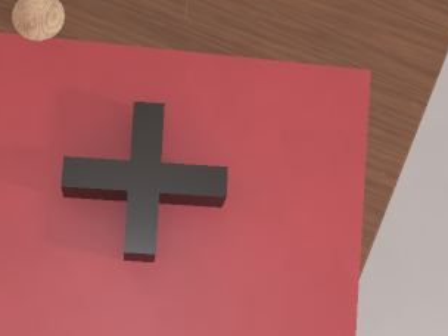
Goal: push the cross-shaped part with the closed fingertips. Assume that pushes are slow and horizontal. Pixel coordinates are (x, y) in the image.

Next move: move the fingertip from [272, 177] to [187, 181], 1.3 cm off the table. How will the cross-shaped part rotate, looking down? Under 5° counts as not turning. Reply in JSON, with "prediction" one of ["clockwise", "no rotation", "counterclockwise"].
{"prediction": "no rotation"}
